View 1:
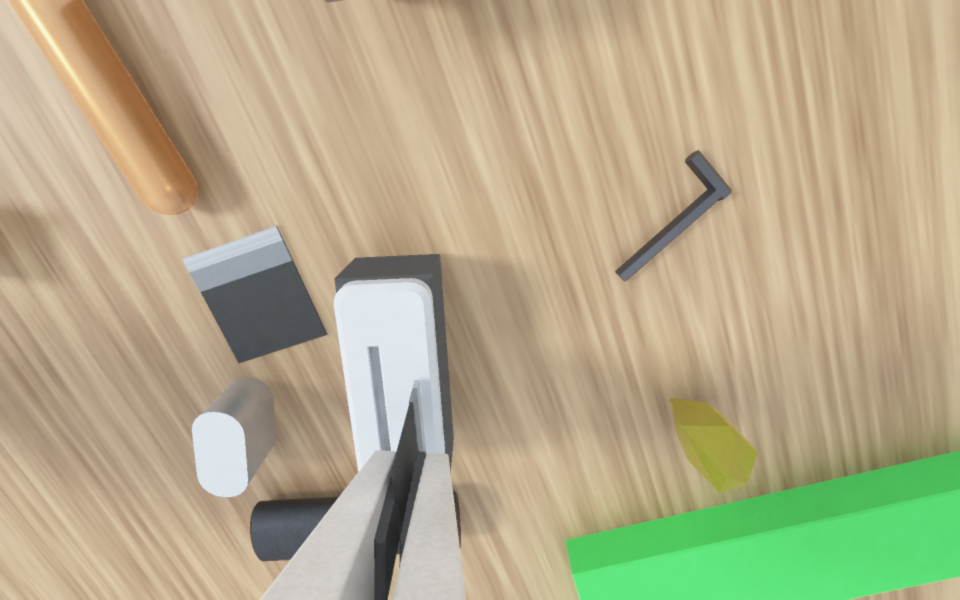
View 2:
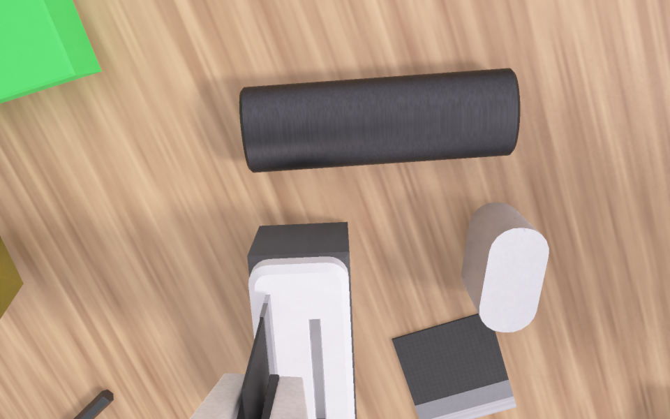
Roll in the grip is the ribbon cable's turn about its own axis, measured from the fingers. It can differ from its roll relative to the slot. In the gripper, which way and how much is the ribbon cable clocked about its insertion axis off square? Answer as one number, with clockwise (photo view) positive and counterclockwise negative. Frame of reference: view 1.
-6.5°

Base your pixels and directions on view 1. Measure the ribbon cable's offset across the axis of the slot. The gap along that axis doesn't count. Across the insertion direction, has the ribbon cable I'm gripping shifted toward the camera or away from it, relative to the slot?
It has shifted away from the camera.

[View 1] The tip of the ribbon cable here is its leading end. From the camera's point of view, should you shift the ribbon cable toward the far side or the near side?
The near side

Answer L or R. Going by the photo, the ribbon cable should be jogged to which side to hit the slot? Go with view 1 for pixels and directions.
L
